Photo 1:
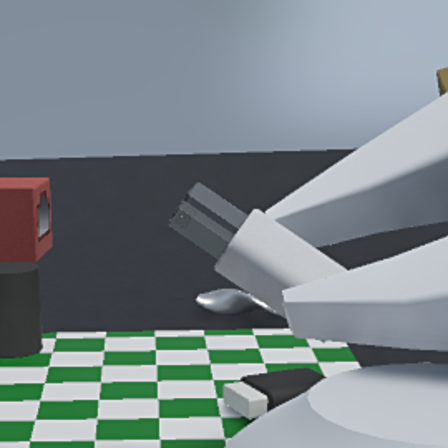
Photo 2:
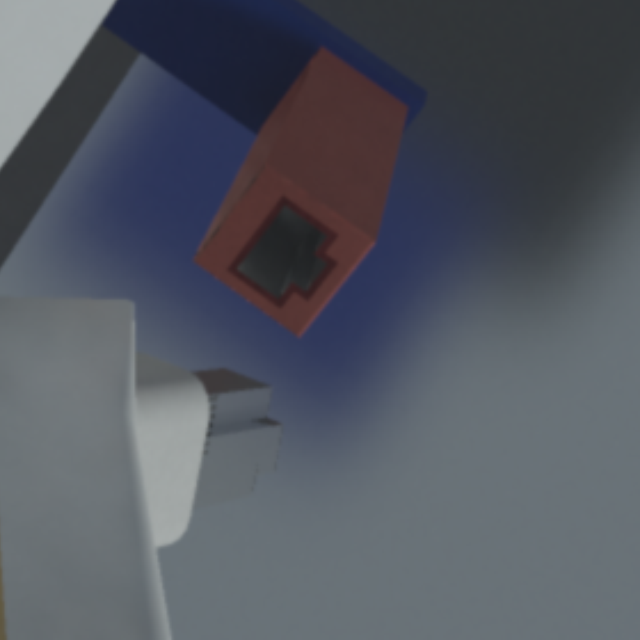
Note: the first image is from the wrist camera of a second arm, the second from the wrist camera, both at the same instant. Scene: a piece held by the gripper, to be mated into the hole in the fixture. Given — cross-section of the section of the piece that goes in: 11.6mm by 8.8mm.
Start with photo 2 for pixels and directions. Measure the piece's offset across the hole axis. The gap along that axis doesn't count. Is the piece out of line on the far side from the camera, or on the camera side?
On the far side from the camera, 3.7 mm.

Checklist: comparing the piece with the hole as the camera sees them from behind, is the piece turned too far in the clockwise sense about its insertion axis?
No

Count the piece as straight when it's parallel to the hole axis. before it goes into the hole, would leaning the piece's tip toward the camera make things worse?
no

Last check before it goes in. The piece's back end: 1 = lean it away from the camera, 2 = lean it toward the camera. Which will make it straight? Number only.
1

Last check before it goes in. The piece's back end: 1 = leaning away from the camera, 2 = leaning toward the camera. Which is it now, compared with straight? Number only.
2

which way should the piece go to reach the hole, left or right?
left

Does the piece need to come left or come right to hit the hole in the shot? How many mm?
Left, 2.6 mm

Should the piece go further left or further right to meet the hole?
left

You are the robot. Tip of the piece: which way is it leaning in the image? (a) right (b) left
a

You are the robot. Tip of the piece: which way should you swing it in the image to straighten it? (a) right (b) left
b
